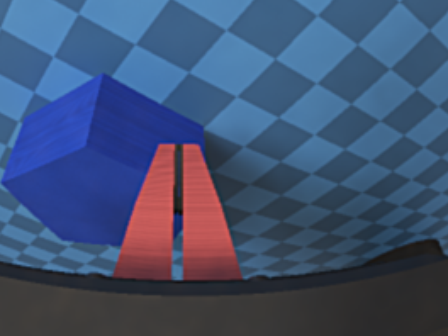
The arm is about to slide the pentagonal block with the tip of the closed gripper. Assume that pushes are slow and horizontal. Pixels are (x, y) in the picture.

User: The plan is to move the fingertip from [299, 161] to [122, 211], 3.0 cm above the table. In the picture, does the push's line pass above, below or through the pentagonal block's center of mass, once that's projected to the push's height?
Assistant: Below it

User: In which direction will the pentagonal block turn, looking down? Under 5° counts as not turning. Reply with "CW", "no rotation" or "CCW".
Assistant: CW
